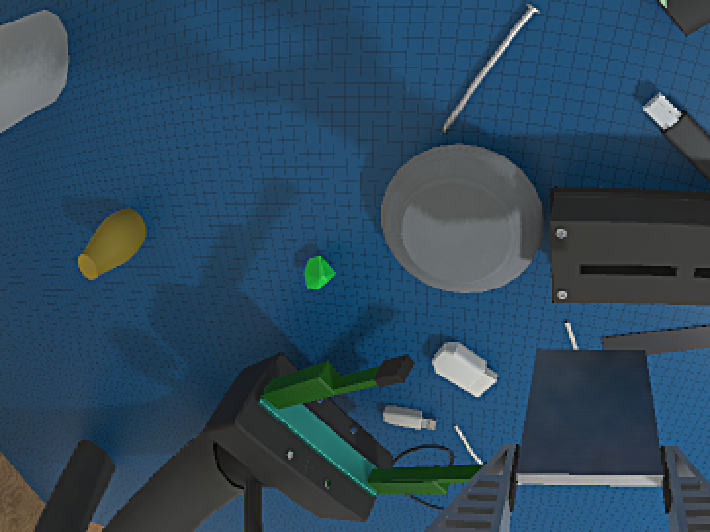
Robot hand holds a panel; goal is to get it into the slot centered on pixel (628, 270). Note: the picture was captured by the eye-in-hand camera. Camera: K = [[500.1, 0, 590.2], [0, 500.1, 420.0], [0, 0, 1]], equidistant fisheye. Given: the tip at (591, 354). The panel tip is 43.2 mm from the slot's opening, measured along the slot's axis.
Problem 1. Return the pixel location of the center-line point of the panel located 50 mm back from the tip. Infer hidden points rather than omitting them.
(590, 432)
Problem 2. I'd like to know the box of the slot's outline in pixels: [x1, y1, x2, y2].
[579, 264, 677, 276]
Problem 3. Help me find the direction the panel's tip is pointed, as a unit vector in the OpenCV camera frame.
[0.01, -0.65, 0.76]
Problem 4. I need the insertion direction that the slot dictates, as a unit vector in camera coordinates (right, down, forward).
[0.00, -0.67, 0.74]
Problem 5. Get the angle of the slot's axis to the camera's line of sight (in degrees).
25°
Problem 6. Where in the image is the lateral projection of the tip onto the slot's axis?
(635, 315)
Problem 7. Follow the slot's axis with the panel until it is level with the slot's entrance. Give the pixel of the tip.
(591, 304)
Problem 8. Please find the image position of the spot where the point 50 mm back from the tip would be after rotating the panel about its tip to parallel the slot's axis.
(592, 435)
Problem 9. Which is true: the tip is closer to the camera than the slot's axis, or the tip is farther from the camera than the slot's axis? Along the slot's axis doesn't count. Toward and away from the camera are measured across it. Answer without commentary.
Farther
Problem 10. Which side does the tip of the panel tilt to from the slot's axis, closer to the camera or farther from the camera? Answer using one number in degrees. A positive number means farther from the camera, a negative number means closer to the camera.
2
